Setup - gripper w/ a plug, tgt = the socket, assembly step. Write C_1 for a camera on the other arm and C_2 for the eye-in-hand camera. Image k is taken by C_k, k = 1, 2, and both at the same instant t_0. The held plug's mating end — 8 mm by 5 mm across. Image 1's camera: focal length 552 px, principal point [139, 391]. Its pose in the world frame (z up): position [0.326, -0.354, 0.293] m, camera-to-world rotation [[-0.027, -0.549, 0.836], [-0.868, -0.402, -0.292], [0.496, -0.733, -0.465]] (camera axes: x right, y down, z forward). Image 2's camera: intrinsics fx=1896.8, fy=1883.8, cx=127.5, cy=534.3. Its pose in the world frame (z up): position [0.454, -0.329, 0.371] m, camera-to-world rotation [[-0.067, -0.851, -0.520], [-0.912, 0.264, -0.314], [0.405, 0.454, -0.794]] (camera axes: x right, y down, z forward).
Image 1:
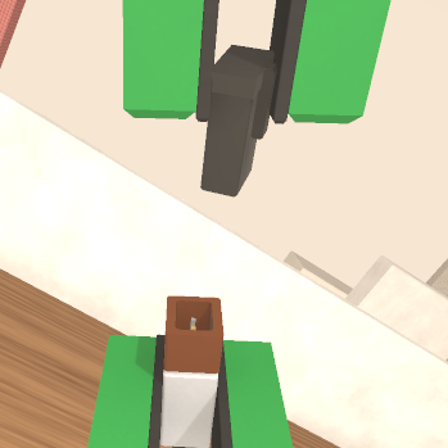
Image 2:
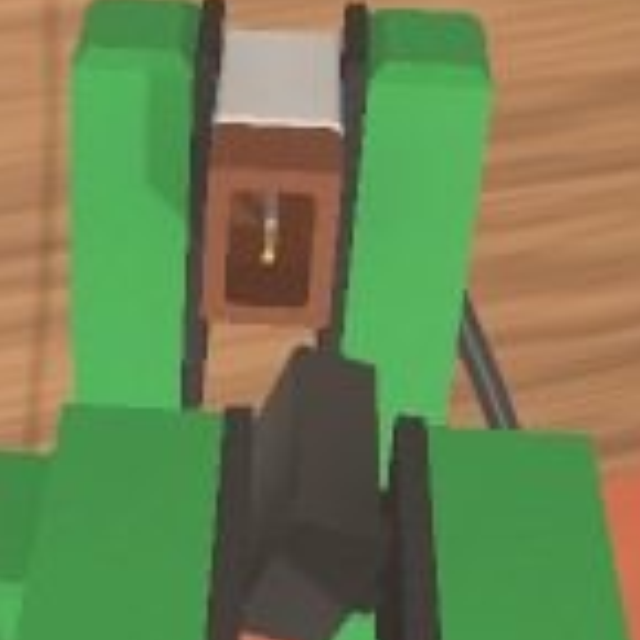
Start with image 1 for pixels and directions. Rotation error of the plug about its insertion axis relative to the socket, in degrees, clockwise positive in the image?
+18
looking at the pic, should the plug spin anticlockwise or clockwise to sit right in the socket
anticlockwise
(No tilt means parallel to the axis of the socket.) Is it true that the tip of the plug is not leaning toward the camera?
Yes
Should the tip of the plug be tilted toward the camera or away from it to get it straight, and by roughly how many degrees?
Toward the camera, 10°
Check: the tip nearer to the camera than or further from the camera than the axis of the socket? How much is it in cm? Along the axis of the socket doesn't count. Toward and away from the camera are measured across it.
0.17 cm further
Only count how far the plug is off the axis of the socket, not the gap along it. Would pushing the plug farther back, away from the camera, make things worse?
Yes
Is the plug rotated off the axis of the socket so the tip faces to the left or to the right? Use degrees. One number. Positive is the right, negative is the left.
-2
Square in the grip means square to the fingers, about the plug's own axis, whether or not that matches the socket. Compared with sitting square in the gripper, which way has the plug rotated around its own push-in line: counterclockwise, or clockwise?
It has rotated clockwise, by 18 degrees.
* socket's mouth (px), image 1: [194, 315]
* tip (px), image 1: [226, 180]
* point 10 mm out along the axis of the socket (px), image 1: [199, 255]
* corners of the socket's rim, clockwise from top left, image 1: [176, 300], [211, 301], [213, 331], [175, 329]
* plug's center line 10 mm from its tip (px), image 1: [237, 102]
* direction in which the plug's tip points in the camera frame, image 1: [-0.02, 0.65, 0.76]
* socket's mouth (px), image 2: [269, 250]
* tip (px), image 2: [311, 398]
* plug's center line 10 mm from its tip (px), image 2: [310, 526]
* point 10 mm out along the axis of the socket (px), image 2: [265, 327]
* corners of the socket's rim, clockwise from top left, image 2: [229, 188], [317, 193], [307, 309], [223, 304]
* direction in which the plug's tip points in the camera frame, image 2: [0.07, -0.74, 0.67]
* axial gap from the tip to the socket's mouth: 2.01 cm
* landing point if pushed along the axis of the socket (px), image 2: [314, 232]
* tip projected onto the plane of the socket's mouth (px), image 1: [212, 310]
